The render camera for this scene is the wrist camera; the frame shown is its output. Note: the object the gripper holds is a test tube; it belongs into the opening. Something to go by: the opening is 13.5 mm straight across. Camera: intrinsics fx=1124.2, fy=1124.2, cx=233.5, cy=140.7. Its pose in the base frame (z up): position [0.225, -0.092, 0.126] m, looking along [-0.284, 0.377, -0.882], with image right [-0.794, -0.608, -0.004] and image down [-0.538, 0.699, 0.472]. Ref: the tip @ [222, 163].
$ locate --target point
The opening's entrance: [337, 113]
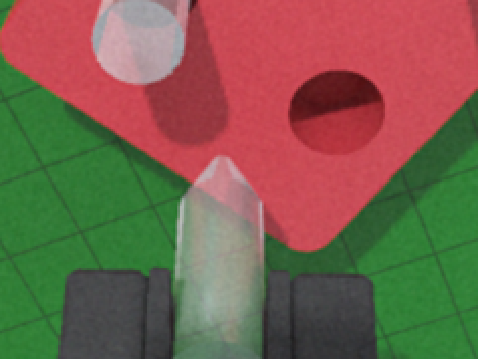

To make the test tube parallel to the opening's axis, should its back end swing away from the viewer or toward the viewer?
toward
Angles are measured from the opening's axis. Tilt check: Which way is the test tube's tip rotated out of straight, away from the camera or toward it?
The tip is rotated 9° toward the camera.
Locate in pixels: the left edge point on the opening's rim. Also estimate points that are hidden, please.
[288, 116]
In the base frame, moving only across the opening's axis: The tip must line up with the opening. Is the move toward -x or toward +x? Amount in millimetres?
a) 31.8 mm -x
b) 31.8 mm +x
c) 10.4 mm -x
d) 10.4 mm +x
c
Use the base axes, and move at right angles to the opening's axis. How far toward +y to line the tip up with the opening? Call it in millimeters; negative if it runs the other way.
-12.5
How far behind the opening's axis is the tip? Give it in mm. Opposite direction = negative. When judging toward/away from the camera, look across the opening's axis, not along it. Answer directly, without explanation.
2.3
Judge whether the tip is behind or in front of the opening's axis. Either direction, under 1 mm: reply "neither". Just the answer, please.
behind
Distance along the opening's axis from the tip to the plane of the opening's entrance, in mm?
8.1 mm
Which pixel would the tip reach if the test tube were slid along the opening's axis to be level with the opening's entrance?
[222, 135]
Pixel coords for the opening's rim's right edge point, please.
[385, 109]
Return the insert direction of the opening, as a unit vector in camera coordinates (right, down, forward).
[0.00, -0.47, 0.88]
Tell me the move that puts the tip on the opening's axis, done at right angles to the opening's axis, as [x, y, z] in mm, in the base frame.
[-10.4, -12.5, 0.0]
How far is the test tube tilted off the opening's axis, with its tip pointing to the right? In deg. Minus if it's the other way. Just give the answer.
1
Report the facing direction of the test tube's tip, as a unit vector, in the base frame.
[0.09, -0.12, -0.99]
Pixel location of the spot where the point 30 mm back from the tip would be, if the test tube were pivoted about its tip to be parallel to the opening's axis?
[218, 296]
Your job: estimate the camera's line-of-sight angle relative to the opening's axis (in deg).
27°
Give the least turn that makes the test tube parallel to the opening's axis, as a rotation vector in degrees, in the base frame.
[7, 5, 0]
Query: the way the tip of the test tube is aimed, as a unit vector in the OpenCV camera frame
[0.00, -0.60, 0.80]
